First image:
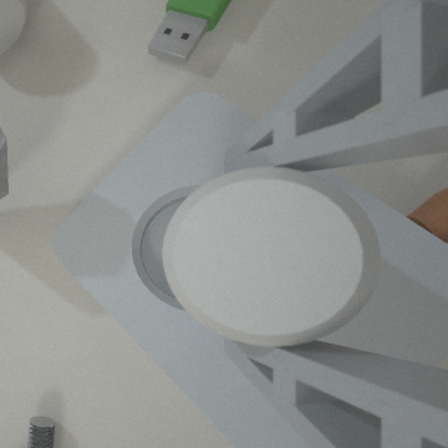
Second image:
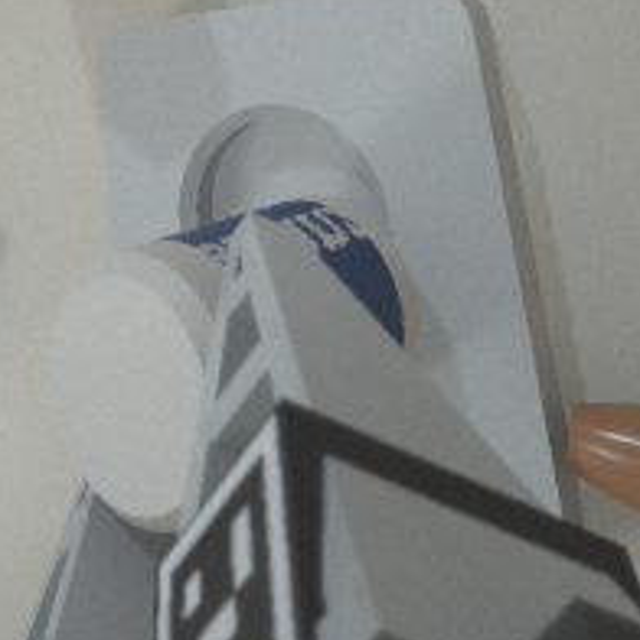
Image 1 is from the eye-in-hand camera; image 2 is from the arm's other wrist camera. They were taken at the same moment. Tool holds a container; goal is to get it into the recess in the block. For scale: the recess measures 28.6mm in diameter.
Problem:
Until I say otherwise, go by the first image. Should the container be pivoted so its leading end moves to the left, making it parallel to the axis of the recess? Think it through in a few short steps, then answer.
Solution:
Leading end at (259,249)
30 mm back along its center line: (257,253)
If it were straight, that would be at (294,229)
The difference has a component of 38.0 px to the left
At about 7.38 px/mm, that's 38.0 / 7.38 = 5.1 mm
Its rear end leans asin(5.1 / 30) = 10° that way, so its leading end points to the right
Answer: yes
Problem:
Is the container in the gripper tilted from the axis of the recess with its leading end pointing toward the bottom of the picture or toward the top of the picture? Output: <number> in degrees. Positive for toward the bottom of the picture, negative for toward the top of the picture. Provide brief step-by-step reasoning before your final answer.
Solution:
Leading end at (259,249)
30 mm back along its center line: (257,253)
If it were straight, that would be at (294,229)
The difference has a component of 22.2 px toward the bottom of the picture
At about 6.08 px/mm, that's 22.2 / 6.08 = 3.7 mm
Its rear end leans asin(3.7 / 30) = 7° that way, so its leading end points toward the top of the picture
Answer: -7
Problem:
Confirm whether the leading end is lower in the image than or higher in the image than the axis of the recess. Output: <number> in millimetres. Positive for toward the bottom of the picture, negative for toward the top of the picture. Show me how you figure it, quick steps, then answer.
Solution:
Leading end at (259,249), recess at (199,247)
Gap along the axis ≈ 2.5 mm
Pushed straight in, it lands at (257,250)
Its miss has a component of 4.7 px toward the bottom of the picture
Scale that way ≈ 4.08 px/mm
Offset = 4.7 / 4.08 = 1.2 mm
Answer: 1.2
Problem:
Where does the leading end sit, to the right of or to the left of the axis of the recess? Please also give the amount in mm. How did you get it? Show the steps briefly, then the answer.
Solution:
Leading end at (259,249), recess at (199,247)
Gap along the axis ≈ 2.5 mm
Pushed straight in, it lands at (257,250)
Its miss has a component of 57.5 px to the right
Scale that way ≈ 4.74 px/mm
Offset = 57.5 / 4.74 = 12.1 mm
Answer: 12.1 mm right
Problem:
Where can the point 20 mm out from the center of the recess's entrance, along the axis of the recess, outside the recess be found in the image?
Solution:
(204,237)
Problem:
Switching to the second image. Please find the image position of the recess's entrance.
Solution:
(279,222)
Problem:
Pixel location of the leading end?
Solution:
(337,296)
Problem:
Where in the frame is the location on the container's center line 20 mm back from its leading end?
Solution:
(248,336)
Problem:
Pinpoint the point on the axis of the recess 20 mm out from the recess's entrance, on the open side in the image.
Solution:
(217,256)
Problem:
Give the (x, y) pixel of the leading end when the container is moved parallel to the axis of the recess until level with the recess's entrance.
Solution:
(344,291)
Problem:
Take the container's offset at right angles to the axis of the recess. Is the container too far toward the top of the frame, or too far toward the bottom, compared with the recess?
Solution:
Too far toward the bottom
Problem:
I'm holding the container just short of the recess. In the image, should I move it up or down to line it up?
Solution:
up
